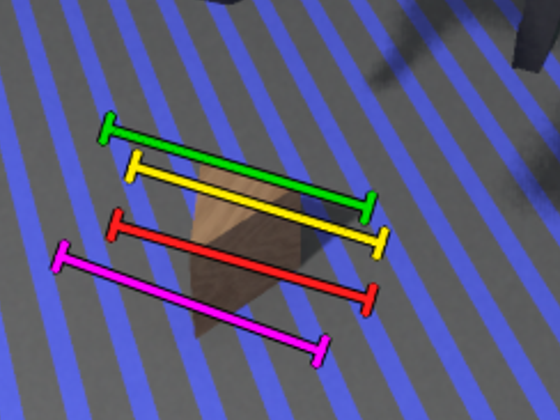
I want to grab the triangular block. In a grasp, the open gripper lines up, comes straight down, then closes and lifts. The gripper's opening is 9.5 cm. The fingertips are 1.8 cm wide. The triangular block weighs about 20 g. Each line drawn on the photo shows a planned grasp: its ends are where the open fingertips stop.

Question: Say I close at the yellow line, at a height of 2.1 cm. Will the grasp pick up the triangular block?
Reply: Yes.
